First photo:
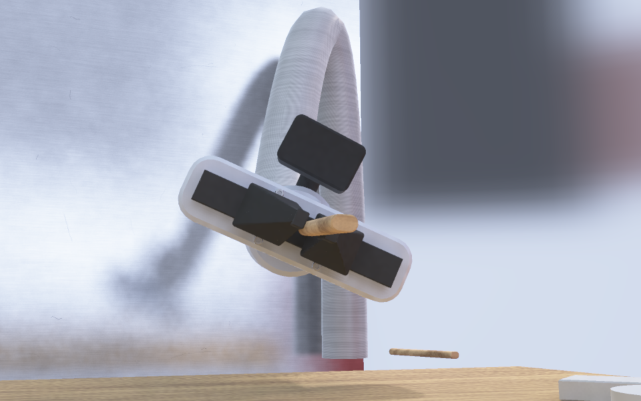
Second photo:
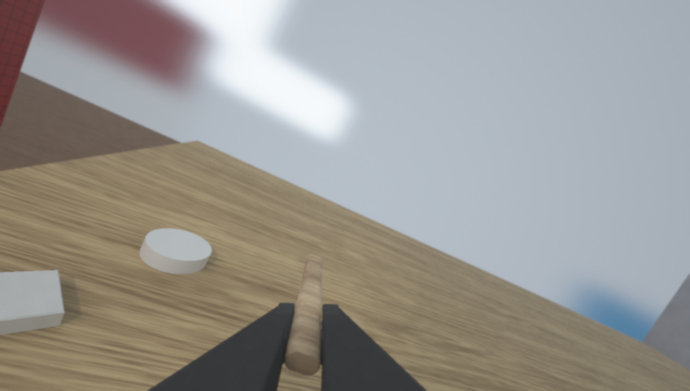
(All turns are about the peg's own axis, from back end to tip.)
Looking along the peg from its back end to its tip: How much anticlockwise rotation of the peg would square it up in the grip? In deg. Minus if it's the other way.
19

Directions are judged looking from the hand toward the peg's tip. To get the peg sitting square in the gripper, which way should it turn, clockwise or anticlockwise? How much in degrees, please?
Anticlockwise, 19°

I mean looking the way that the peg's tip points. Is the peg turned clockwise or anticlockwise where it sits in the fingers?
Clockwise

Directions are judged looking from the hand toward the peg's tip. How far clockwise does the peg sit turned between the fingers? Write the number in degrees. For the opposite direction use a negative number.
19
